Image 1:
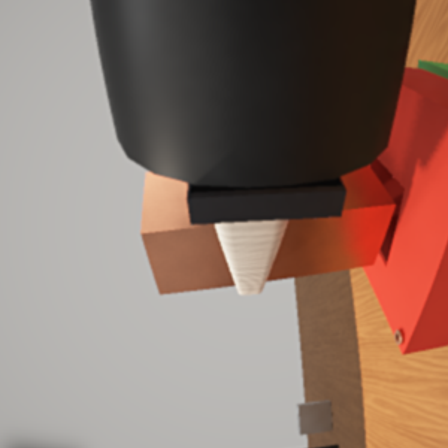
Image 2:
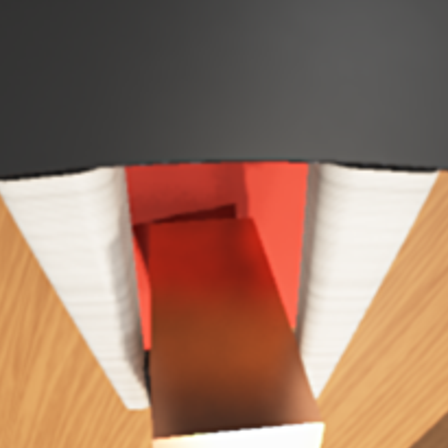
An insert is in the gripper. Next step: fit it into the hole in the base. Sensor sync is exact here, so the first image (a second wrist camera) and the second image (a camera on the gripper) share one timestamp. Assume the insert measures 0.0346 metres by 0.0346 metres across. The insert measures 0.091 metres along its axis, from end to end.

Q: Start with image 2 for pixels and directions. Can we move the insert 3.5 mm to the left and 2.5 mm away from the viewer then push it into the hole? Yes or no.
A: No. Swing the insert's rear end 5° to the left, pivoting on its tip. Roll it 11° anticlockwise, as seen from its rear end. Then make that move, and push it straight in.
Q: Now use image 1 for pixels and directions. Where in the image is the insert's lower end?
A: (367, 208)
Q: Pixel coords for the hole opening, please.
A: (378, 206)
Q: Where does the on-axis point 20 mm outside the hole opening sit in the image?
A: (336, 208)
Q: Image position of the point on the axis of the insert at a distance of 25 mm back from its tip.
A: (313, 215)
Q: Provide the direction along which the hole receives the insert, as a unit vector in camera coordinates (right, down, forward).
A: [1.00, -0.05, 0.06]
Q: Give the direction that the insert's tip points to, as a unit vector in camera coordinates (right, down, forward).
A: [0.98, -0.11, 0.13]
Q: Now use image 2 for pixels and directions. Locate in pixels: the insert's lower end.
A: (203, 264)
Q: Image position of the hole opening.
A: (193, 259)
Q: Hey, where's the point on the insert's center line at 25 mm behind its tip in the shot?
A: (209, 306)
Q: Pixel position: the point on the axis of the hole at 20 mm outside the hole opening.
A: (191, 291)
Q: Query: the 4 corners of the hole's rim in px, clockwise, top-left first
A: (131, 226), (234, 206), (251, 291), (158, 307)
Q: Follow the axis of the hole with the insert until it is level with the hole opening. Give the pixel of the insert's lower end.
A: (203, 253)
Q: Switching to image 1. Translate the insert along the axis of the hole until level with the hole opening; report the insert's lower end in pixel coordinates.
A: (382, 208)
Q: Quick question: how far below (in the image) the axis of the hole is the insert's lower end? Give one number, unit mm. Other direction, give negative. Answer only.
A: 0.8
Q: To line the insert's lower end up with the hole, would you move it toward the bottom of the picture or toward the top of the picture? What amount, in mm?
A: 0.8 mm up
